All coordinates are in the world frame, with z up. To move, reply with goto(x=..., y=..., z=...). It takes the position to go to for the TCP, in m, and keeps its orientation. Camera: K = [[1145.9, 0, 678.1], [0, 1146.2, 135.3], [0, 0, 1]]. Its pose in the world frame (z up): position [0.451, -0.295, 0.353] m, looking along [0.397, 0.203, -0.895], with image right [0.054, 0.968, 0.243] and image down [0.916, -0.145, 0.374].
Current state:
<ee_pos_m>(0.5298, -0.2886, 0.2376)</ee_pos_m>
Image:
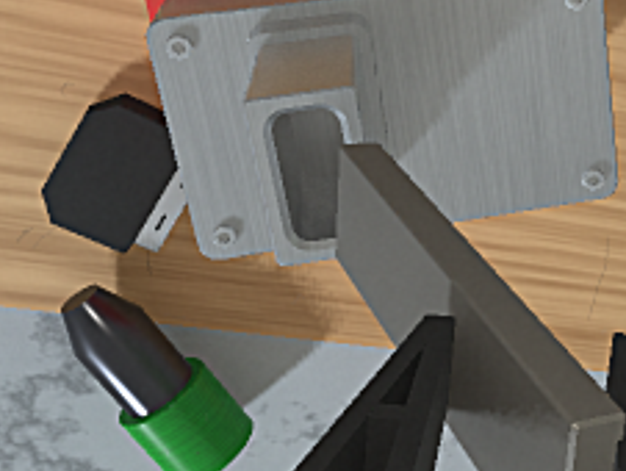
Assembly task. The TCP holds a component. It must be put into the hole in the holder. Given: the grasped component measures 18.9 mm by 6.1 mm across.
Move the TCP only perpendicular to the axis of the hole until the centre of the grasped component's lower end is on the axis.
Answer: goto(x=0.5332, y=-0.2959, z=0.2376)
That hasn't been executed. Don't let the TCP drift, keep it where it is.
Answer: goto(x=0.5298, y=-0.2886, z=0.2376)
